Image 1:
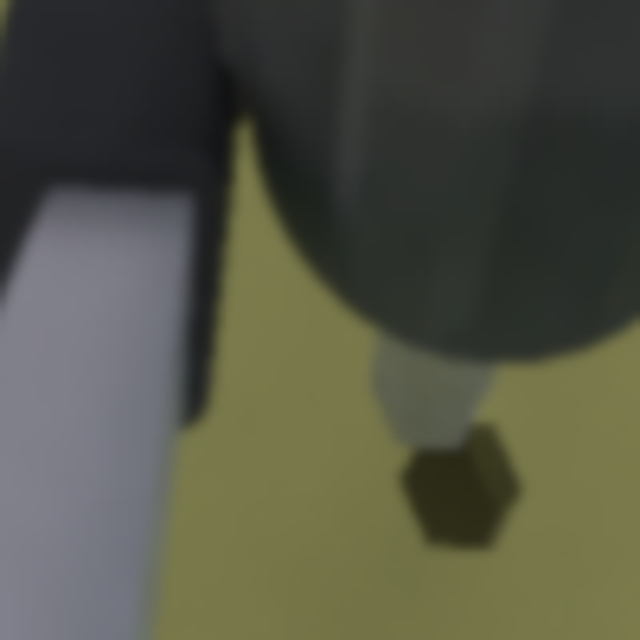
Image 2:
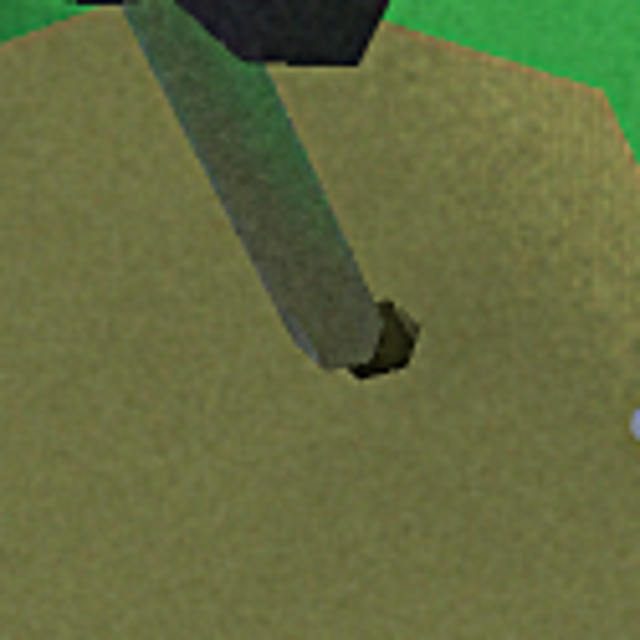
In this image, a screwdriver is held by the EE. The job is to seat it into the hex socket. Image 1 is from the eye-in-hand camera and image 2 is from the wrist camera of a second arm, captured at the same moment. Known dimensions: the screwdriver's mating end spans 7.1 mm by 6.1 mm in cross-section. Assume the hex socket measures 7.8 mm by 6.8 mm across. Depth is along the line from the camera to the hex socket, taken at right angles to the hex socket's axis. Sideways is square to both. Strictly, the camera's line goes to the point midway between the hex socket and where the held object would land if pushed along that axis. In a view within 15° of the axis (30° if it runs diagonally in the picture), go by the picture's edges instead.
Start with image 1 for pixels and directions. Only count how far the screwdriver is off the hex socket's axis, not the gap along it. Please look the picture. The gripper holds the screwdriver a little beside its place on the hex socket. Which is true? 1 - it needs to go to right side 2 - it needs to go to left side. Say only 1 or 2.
1
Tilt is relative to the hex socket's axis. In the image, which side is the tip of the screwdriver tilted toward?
Right
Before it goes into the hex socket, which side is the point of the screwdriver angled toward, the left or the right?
It's angled toward the right.
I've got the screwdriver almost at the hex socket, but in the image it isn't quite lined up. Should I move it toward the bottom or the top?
bottom
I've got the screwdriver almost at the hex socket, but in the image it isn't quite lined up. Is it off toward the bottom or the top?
top
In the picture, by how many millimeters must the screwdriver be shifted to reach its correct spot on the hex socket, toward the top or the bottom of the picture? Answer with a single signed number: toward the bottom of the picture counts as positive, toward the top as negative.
+3.4 mm
